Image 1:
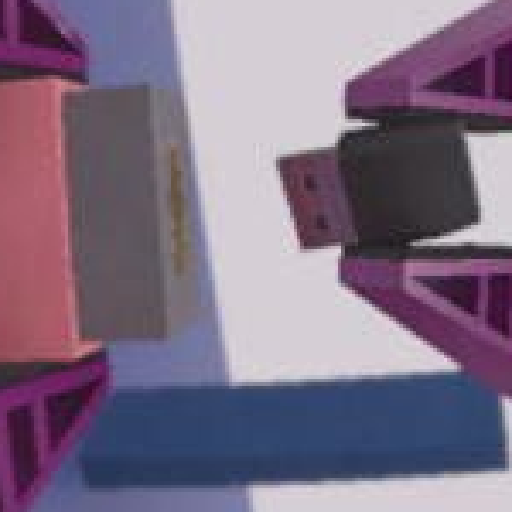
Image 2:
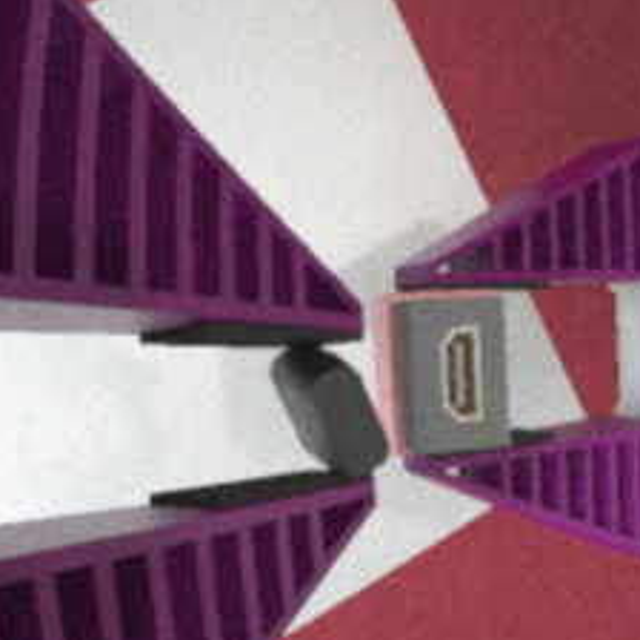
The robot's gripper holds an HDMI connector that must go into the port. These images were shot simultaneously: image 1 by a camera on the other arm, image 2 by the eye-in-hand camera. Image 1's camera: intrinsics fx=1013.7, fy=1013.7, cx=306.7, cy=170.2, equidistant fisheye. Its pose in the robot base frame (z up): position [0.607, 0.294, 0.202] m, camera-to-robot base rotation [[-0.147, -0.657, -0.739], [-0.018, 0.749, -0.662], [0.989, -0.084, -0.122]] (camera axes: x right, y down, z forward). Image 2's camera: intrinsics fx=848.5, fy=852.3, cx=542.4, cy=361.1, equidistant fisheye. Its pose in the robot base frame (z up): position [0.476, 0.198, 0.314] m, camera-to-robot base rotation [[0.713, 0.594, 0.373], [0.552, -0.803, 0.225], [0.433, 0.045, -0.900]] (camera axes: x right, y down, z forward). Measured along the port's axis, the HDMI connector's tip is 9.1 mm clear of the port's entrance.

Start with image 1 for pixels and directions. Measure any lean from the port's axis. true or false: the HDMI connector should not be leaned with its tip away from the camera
true
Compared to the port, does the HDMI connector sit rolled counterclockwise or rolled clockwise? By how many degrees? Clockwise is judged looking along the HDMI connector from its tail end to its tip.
counterclockwise, 22°
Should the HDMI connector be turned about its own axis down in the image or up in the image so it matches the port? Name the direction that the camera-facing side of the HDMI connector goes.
up
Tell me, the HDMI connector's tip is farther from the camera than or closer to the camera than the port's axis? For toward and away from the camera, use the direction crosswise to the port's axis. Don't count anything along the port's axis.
farther
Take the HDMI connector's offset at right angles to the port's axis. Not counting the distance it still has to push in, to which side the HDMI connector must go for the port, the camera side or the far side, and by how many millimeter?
To the camera side, 31 mm.
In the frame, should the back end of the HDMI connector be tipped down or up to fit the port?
down
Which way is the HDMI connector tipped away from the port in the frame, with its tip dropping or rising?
dropping
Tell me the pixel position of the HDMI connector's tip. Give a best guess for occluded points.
[290, 201]
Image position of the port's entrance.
[177, 210]
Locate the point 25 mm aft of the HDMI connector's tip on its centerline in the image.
[462, 171]
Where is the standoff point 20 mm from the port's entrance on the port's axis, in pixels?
[354, 197]
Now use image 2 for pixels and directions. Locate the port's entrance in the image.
[461, 374]
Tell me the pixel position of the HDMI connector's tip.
[291, 391]
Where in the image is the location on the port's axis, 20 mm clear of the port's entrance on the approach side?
[502, 381]
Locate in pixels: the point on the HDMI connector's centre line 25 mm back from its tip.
[348, 420]
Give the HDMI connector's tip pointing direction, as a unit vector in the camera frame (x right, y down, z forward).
[-0.56, -0.12, 0.82]
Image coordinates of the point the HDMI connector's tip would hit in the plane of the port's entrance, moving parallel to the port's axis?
[284, 387]
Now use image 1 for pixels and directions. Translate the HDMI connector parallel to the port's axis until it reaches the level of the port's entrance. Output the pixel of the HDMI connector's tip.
[226, 206]
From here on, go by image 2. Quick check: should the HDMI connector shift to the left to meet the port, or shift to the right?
It should shift to the right.
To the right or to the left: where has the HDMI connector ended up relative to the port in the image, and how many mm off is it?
To the left, 31 mm
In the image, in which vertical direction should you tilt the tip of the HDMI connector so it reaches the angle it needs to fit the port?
Down
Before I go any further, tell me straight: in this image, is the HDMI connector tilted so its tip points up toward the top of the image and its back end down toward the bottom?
Yes
